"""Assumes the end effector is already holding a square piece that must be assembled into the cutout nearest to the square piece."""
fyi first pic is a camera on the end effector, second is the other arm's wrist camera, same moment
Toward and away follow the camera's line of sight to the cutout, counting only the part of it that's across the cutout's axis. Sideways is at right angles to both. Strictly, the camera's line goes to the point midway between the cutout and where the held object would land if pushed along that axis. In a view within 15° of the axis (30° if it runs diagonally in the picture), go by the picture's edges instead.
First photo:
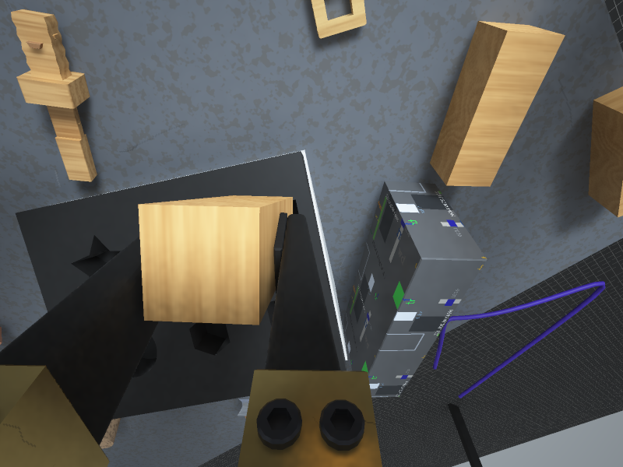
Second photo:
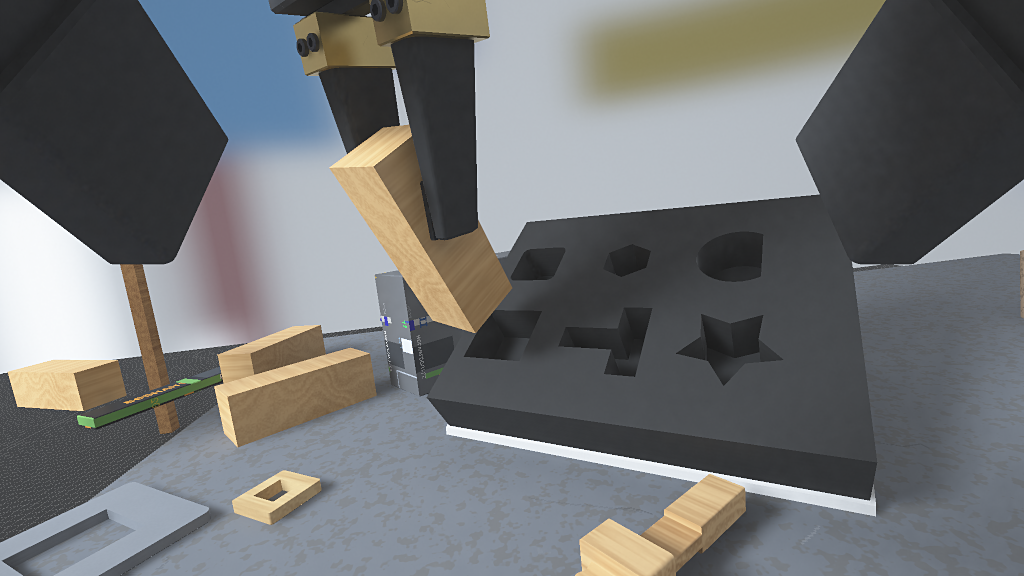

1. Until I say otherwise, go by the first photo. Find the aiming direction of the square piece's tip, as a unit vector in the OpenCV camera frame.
[0.04, -0.14, 0.99]
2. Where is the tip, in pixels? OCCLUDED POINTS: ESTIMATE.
(263, 225)
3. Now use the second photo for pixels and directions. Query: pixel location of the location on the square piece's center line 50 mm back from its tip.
(416, 210)
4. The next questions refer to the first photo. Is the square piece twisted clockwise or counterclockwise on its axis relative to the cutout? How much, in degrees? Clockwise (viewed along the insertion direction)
Clockwise, 13°
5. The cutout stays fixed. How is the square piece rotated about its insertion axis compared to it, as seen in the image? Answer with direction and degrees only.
clockwise 13 degrees
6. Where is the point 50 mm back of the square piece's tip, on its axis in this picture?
(232, 244)
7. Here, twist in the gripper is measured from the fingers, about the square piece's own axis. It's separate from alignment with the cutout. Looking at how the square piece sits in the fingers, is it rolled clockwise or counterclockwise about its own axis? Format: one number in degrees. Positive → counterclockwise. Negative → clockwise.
0
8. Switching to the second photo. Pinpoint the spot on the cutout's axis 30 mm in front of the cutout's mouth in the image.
(477, 288)
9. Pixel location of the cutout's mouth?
(503, 333)
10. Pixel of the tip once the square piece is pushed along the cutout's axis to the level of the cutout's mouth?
(496, 345)
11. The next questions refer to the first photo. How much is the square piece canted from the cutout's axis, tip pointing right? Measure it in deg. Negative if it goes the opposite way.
0
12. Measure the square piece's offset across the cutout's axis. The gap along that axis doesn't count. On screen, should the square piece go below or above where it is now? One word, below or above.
below
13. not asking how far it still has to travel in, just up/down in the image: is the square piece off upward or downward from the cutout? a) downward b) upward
b
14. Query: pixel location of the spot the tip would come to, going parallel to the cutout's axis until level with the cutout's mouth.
(272, 219)
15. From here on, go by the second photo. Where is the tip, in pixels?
(472, 304)
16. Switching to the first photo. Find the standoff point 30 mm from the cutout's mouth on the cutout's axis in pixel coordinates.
(264, 242)
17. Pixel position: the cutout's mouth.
(274, 233)
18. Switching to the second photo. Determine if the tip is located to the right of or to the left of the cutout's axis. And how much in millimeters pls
Left, 6 mm
